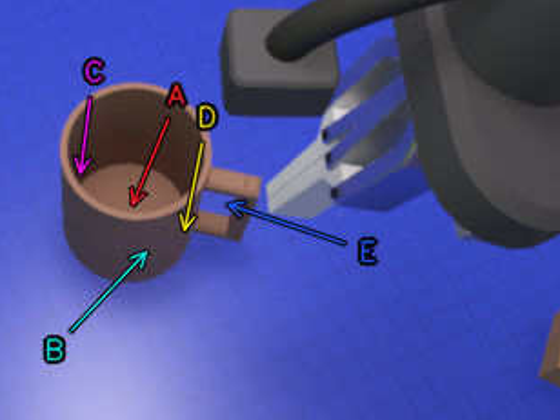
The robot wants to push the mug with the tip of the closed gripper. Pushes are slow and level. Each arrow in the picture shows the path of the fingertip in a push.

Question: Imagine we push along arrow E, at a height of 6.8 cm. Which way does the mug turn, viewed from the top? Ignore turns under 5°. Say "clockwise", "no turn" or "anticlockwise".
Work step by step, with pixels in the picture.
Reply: The push goes from (344, 243) to (228, 204).
In the picture, it goes mostly left.
The center of mass is at (141, 194). Projected to the push's height, it's at (144, 175).
The push's line passes through the center of mass.
Pushing left, through the center of mass, slides it with almost no turn.
Answer: no turn
